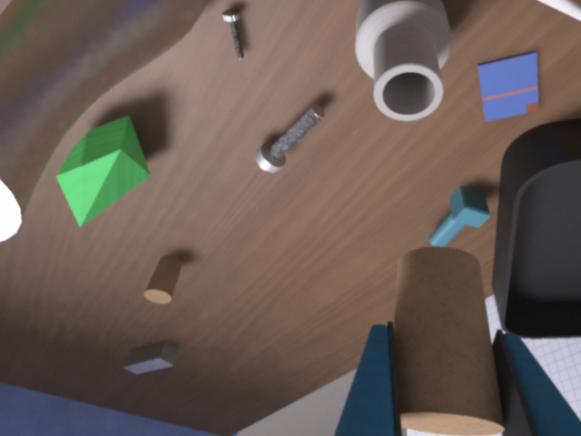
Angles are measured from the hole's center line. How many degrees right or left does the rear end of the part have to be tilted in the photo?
5° right.

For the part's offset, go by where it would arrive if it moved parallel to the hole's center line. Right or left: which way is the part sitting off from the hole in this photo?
right

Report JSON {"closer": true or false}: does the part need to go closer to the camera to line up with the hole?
{"closer": false}

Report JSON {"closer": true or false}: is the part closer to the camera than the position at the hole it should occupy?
{"closer": true}

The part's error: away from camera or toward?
Toward the camera.

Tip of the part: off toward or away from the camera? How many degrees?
Toward, 7°

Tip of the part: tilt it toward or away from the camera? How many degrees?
Away, 7°

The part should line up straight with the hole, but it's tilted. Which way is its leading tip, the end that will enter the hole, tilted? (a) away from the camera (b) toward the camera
b
